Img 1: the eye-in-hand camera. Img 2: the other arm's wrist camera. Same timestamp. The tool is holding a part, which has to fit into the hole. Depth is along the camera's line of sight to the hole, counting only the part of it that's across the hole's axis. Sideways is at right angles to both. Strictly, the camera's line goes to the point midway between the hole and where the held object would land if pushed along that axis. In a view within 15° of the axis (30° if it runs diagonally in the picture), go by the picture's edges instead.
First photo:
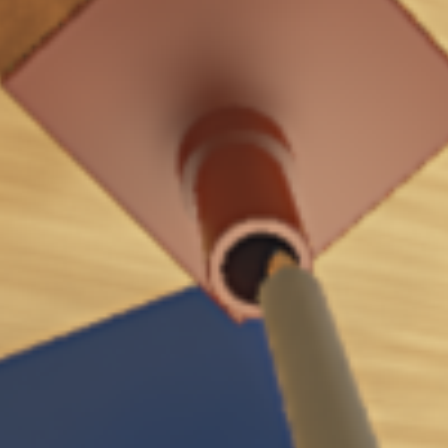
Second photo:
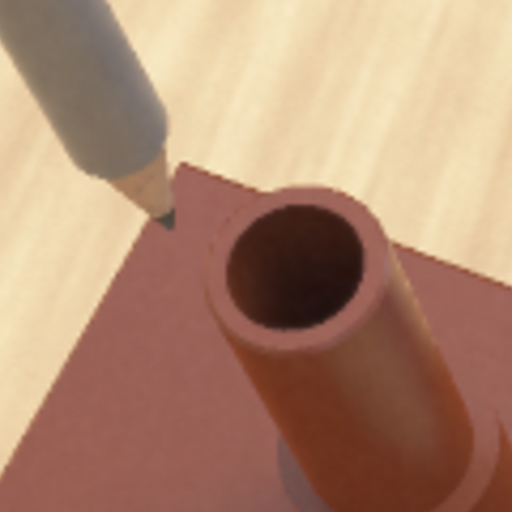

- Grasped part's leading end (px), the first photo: (277, 251)
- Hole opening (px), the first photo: (260, 268)
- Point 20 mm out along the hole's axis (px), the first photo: (277, 334)
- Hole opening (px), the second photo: (294, 267)
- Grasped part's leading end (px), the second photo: (170, 225)
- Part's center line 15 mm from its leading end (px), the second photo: (111, 123)
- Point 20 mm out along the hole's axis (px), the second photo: (226, 136)
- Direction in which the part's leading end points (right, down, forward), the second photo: [0.35, 0.50, 0.79]
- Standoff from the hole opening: 10.5 mm
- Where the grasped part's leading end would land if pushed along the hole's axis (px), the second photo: (208, 290)
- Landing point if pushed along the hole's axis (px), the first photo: (268, 220)
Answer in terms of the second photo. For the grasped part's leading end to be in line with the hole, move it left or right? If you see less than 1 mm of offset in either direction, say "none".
Right
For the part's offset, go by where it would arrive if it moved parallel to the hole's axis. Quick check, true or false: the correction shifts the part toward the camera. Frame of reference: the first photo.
False
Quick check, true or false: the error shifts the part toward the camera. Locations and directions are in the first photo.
True
